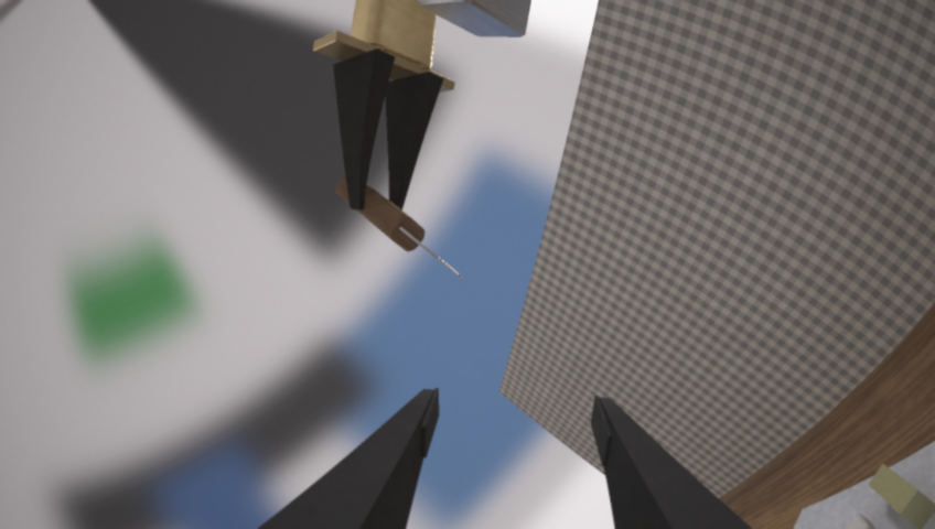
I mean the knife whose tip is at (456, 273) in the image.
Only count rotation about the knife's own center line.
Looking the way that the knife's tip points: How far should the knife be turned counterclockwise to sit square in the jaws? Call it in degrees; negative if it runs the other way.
-24
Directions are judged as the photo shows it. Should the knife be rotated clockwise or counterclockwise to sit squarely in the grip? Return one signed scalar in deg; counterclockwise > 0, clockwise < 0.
24
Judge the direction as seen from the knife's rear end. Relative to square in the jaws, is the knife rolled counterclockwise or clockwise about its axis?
Counterclockwise
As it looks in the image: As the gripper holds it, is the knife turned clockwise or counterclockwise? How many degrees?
24° clockwise
